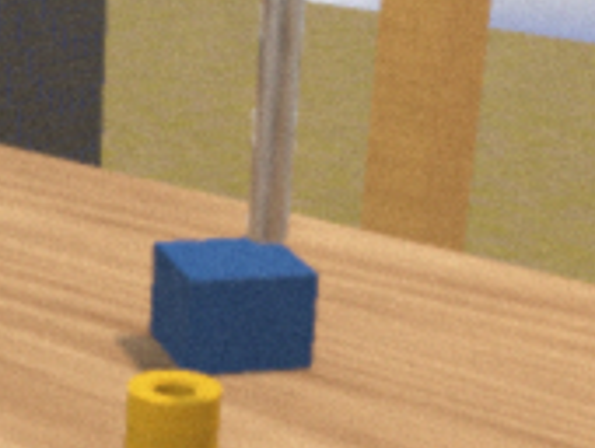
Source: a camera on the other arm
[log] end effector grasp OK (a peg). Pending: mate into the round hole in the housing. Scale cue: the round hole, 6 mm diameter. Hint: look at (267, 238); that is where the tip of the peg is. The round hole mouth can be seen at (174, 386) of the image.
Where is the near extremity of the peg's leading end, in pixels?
(267, 244)
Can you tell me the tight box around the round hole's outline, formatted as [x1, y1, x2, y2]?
[152, 379, 196, 395]
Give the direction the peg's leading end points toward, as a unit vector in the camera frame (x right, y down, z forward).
[0.00, 0.92, 0.38]
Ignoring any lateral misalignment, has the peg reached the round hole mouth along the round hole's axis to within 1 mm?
No
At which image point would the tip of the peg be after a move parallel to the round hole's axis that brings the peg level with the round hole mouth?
(256, 383)
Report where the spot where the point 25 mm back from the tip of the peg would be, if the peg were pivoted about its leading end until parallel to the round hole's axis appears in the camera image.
(280, 53)
